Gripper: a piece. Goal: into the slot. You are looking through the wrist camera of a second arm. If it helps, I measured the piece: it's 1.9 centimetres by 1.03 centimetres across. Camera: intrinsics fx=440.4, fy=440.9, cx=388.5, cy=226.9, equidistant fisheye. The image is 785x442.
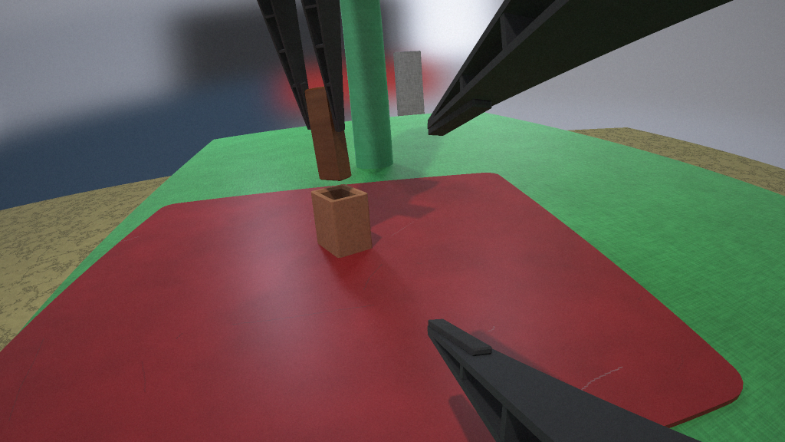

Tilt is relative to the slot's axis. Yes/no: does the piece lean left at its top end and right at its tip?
yes
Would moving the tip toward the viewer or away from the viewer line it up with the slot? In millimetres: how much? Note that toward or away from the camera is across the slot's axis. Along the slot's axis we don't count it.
Unclear from this view: probably between 10.0 mm toward and 0.0 mm. A closer look or another angle would help.
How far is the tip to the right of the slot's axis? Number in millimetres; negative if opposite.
-0.7
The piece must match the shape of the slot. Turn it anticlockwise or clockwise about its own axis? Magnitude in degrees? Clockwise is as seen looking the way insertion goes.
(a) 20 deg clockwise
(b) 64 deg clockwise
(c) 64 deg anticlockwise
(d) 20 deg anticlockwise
a
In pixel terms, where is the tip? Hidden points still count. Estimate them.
(335, 178)
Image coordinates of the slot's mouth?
(338, 192)
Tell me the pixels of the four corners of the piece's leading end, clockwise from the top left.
(321, 179), (331, 176), (349, 177), (340, 181)
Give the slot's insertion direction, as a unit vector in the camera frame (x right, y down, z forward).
[0.07, 0.94, 0.34]
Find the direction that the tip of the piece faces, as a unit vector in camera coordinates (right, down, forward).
[0.13, 0.93, 0.34]
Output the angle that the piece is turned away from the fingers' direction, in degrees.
10 deg
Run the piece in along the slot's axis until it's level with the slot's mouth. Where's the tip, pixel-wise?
(336, 189)
